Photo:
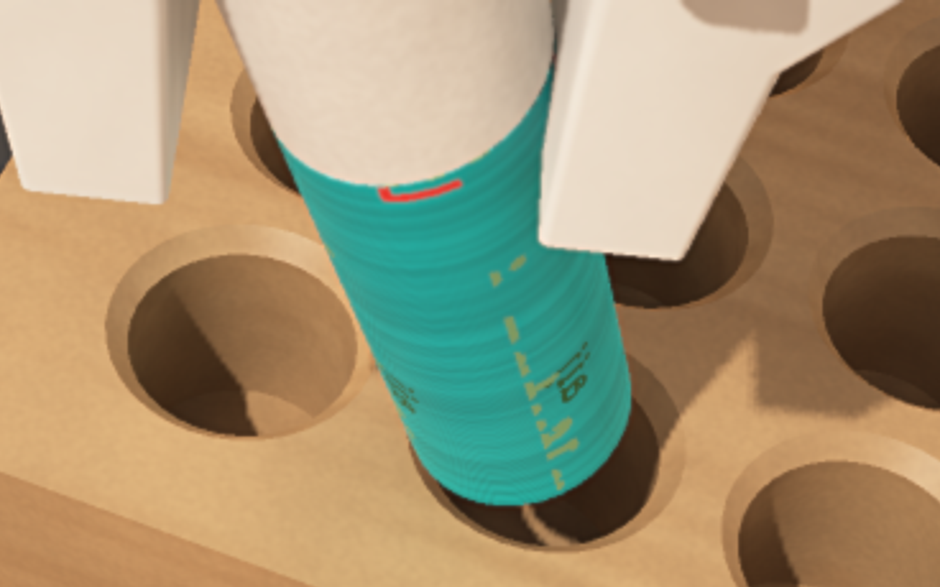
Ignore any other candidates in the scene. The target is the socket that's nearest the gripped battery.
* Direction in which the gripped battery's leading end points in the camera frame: [0.25, 0.31, 0.92]
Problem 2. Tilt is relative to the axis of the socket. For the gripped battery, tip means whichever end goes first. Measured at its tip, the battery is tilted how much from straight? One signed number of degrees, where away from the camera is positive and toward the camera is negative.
+12.8°
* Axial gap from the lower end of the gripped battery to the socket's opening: 0.0041 m
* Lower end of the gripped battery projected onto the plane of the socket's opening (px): (511,435)
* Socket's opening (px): (547,435)
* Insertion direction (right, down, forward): [-0.06, 0.46, 0.89]
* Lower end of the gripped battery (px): (518,405)
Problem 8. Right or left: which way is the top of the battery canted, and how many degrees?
Left, 14.9 degrees
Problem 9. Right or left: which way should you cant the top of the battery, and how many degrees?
Right, 14.9 degrees
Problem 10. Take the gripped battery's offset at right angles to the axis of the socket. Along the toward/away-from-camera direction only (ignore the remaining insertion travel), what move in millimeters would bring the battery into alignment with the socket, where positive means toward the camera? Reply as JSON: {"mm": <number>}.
{"mm": -0.9}
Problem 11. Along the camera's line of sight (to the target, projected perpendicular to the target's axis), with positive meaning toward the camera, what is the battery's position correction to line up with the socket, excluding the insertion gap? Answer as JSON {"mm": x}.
{"mm": -0.9}
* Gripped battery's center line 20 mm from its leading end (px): (475,273)
